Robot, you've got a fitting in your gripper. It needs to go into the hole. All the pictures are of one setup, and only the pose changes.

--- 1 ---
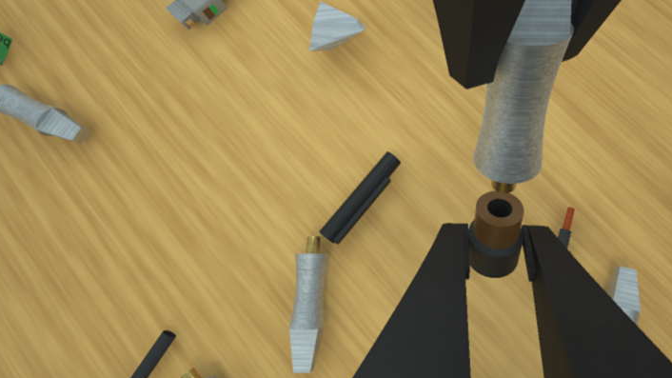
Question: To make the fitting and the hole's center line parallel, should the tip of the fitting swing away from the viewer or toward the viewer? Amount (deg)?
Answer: 0°
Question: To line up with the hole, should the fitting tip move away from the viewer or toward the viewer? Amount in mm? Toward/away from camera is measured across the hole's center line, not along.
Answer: 0.1 mm toward

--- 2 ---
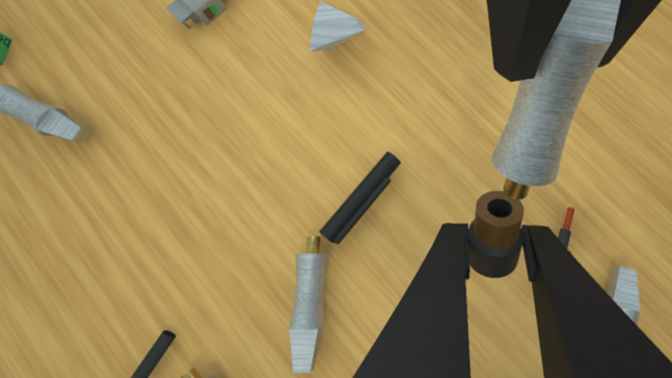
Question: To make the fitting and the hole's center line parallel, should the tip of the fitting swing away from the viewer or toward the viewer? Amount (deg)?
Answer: 8° away
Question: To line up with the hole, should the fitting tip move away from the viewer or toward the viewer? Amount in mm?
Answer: 0.2 mm away

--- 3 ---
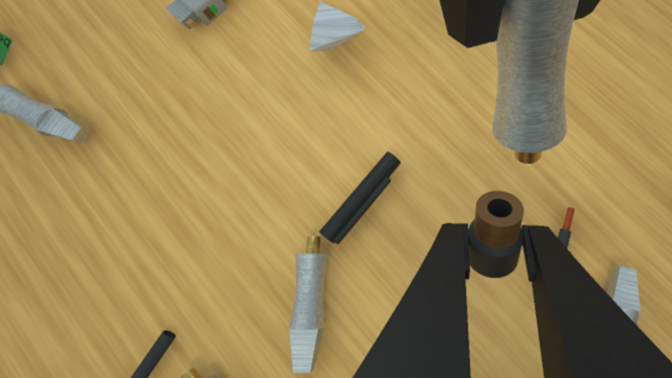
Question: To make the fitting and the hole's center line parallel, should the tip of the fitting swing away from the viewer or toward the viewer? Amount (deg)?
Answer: 5° toward
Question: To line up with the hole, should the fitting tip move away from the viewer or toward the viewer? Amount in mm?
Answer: 2.1 mm toward

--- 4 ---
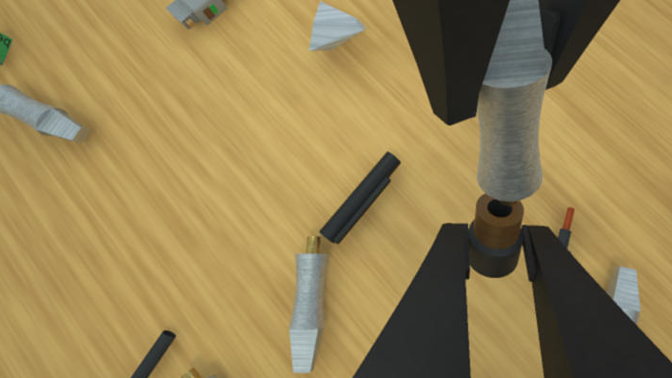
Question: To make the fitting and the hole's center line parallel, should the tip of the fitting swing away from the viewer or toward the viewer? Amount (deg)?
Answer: 6° toward
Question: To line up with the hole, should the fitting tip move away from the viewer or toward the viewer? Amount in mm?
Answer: 2.4 mm toward

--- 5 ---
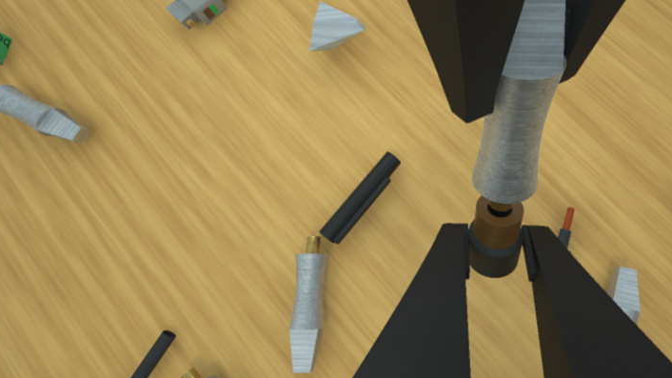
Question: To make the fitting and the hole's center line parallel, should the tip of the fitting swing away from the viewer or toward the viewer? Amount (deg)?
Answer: 0°
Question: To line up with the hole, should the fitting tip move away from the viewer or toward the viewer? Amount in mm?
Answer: 0.0 mm

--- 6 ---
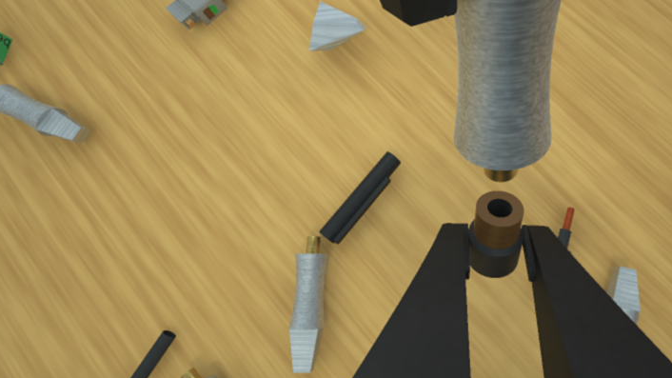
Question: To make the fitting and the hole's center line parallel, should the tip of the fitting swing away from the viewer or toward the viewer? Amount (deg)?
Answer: 5° toward
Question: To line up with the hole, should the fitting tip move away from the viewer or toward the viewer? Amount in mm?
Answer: 20.0 mm away
